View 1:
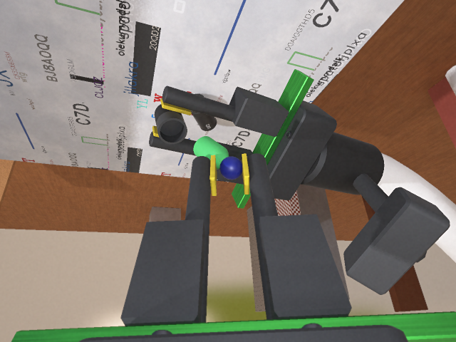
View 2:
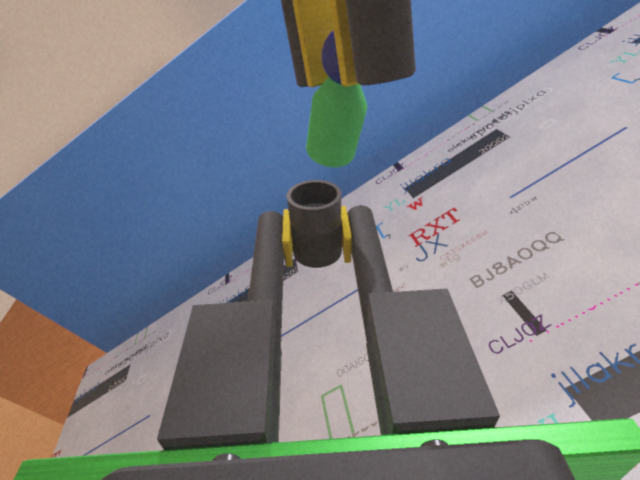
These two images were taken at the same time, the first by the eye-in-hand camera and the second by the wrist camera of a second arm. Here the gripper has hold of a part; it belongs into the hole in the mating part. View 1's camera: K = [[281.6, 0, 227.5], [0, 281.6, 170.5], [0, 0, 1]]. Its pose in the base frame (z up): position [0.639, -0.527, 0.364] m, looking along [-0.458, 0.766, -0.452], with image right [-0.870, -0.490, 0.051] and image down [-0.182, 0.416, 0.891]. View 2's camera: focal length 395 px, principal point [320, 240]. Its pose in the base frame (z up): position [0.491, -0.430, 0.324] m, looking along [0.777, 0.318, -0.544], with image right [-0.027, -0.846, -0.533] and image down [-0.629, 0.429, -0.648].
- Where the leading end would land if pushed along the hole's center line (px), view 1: [195, 129]
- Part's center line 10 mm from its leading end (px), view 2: [336, 119]
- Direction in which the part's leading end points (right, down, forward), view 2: [-0.13, 0.56, 0.82]
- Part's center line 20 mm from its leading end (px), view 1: [224, 162]
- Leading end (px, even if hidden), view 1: [203, 146]
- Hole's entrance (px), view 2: [313, 194]
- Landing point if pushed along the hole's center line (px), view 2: [332, 216]
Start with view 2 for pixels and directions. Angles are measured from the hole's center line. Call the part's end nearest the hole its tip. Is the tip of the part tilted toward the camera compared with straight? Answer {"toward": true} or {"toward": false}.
{"toward": false}
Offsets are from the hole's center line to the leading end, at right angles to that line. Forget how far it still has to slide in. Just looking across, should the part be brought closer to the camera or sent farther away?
farther away
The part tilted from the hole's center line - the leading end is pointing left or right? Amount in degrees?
Left, 9°
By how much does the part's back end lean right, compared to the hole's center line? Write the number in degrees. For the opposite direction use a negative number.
9
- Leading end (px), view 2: [330, 151]
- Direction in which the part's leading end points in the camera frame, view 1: [-0.59, -0.46, 0.67]
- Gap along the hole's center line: 20.5 mm
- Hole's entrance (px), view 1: [172, 131]
